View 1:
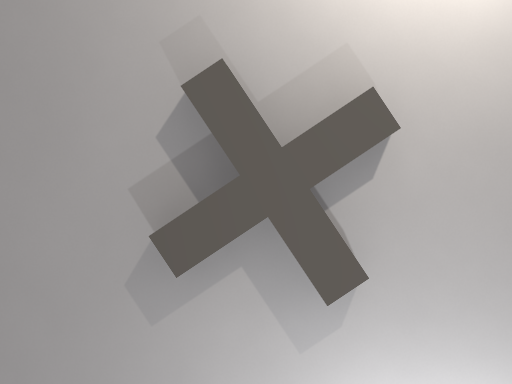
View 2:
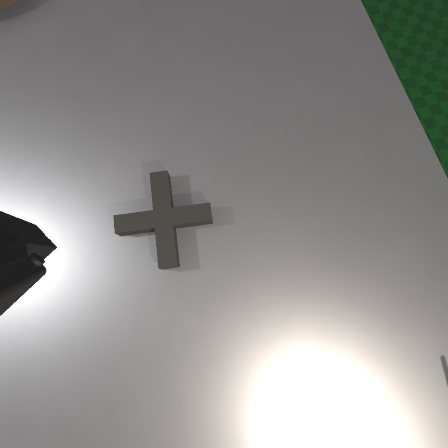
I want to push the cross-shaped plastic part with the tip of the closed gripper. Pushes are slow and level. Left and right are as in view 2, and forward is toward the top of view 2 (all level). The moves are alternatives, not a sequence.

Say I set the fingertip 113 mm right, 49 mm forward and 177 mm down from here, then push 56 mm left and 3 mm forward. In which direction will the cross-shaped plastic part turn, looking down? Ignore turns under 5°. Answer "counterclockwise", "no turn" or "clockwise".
no turn

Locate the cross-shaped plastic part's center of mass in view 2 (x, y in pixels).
(164, 219)

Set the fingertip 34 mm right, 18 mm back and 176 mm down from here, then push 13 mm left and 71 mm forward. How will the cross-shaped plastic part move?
It slides along with almost no turn.
